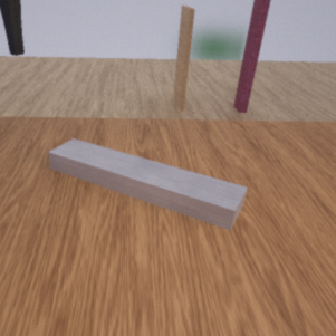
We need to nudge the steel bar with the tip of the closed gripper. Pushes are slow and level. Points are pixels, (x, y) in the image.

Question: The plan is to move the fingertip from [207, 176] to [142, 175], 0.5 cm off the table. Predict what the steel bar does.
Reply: It slides along with almost no turn.

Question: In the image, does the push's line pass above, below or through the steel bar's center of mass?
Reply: Through it

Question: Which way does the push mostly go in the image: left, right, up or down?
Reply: left
